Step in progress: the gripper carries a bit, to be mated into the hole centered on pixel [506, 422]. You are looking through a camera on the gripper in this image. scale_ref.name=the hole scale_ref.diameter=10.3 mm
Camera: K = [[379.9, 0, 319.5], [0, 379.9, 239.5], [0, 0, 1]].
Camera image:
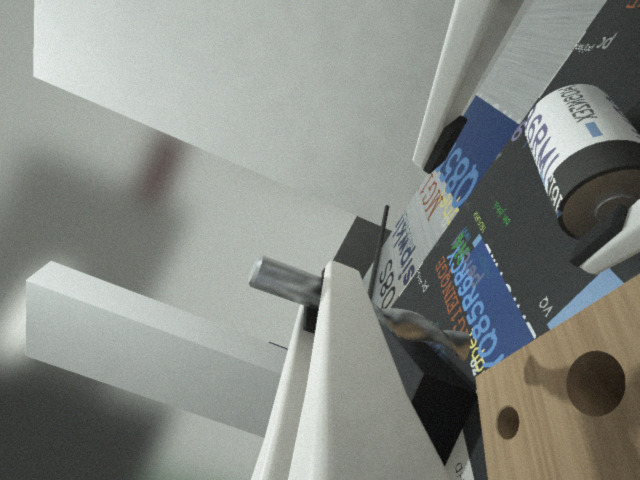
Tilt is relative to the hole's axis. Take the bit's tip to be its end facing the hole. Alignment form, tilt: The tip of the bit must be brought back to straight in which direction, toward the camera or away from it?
The tip must be brought back 8° toward the camera.
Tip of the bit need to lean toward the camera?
Yes
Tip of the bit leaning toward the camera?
No
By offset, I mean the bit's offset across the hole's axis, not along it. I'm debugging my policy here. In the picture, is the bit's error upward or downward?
Upward
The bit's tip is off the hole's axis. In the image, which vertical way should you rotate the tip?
Down
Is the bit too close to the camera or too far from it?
Too far
